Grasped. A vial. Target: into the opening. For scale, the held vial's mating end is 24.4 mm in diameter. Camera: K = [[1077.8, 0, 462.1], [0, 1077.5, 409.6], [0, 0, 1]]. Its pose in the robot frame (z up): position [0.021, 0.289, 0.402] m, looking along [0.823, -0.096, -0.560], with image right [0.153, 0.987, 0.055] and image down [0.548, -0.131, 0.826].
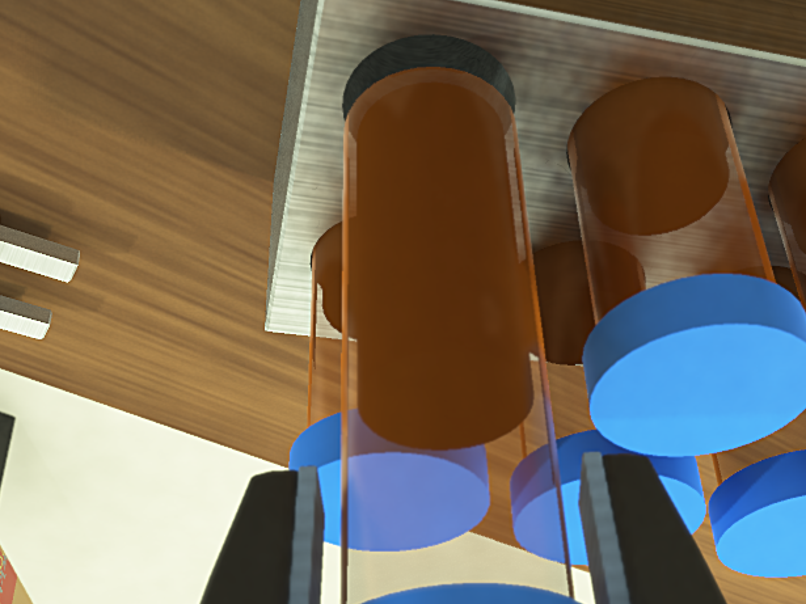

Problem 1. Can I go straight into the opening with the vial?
Yes. It's lined up and straight, so push it straight in.
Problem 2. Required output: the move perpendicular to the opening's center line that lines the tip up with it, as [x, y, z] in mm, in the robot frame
[0.1, 0.1, 0.0]
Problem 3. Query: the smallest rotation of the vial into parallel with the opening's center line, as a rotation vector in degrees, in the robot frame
[0, 0, 0]
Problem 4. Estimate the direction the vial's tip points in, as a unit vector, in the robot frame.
[0.00, 0.00, -1.00]
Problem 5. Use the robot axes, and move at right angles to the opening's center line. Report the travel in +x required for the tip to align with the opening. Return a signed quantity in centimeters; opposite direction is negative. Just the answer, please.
0.01
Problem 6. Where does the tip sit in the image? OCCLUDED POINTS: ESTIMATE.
(430, 133)
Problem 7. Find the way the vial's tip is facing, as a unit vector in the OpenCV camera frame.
[-0.06, -0.83, 0.56]
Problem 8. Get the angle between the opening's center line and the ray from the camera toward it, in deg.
40.2 deg
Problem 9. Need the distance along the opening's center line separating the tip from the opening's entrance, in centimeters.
0.55 cm
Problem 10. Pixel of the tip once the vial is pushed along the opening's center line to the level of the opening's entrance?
(428, 107)
